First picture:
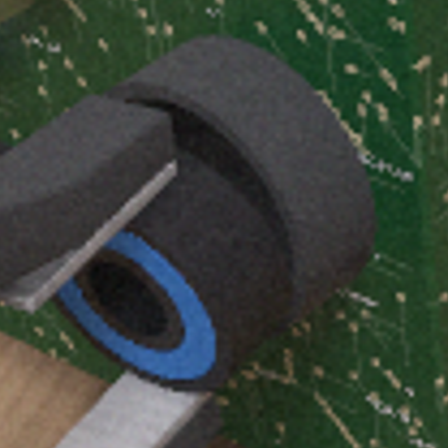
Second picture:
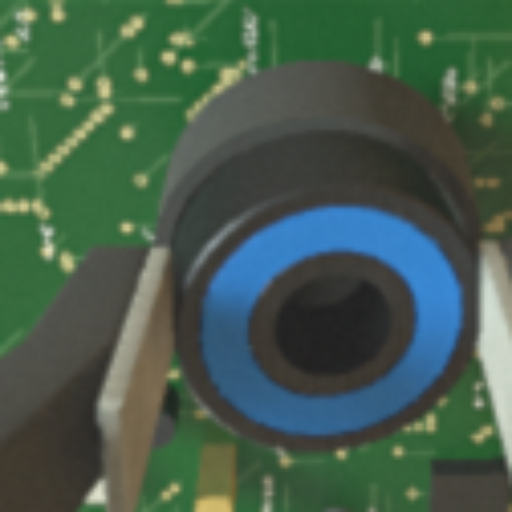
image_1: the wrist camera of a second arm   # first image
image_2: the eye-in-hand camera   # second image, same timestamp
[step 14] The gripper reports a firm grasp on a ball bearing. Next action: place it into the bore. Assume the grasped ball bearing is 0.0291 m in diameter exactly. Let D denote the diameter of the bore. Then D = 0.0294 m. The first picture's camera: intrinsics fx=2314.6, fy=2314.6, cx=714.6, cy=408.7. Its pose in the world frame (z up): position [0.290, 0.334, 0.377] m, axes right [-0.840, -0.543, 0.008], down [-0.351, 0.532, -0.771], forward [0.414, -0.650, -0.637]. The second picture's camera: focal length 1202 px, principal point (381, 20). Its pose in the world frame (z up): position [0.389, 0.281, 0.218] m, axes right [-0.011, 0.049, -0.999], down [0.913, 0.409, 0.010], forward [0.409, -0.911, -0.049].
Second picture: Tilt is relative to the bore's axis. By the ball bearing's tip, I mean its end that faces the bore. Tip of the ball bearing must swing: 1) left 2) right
2
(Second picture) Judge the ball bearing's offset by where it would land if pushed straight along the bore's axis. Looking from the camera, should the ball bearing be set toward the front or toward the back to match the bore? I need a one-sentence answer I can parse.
It should be set toward the back.
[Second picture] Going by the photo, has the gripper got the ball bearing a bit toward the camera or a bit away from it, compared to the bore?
A bit toward the camera, 3 mm.
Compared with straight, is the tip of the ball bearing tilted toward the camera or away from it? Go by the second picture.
The tip is tilted 4° away from the camera.
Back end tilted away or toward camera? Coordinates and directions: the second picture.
toward
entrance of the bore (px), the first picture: (193, 215)
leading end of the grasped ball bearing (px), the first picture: (189, 236)
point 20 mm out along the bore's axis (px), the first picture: (71, 299)
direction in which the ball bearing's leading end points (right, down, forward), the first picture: [0.48, -0.65, 0.59]
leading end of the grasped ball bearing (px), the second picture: (316, 260)
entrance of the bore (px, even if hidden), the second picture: (319, 262)
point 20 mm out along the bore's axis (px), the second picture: (319, 394)
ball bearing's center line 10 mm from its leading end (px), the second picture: (330, 315)
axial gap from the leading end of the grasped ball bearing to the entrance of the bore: 4 mm
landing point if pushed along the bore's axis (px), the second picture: (316, 239)
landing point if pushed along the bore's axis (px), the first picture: (211, 221)
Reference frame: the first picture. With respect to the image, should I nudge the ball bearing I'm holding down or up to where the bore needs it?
up
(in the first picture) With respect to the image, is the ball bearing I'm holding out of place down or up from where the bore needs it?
down
